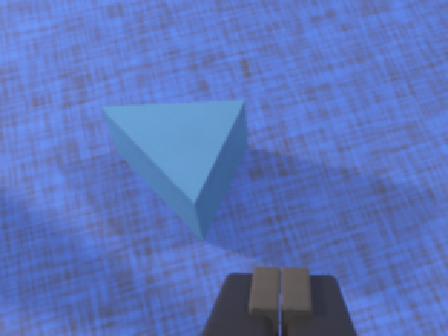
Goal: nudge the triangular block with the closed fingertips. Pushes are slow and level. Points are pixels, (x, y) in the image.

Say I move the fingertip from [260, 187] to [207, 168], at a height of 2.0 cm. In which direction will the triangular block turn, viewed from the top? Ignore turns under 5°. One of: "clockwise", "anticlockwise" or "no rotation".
no rotation
